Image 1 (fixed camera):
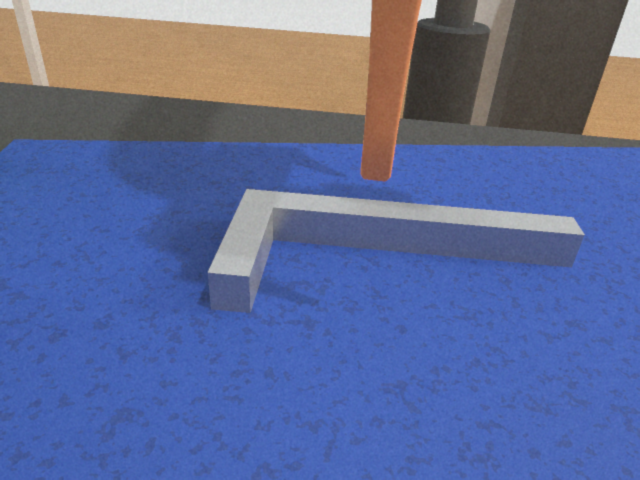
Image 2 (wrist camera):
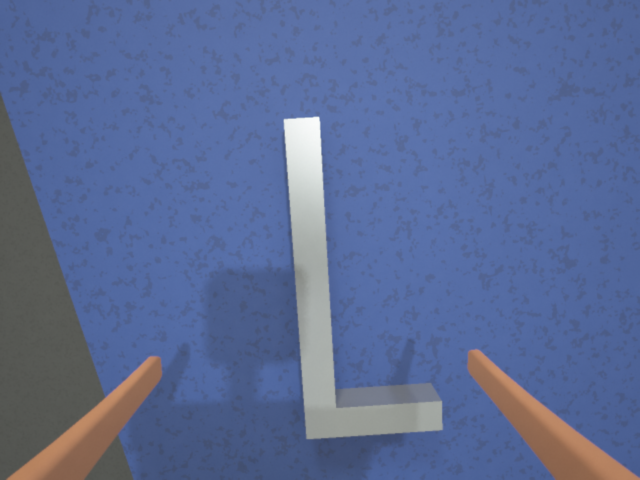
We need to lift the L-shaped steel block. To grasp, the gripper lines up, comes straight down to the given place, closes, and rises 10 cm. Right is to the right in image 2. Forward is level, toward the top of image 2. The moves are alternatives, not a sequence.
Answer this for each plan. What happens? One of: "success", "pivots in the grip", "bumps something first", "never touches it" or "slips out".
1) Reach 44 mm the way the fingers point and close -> success
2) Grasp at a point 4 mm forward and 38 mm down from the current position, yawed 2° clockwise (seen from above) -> never touches it
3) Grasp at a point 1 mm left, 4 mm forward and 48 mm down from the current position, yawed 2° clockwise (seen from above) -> success
